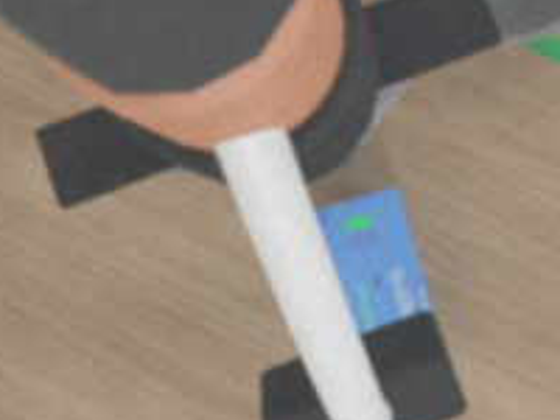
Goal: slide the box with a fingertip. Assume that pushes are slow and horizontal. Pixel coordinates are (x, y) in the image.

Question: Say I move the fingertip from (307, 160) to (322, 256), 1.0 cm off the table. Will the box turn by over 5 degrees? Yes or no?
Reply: Yes
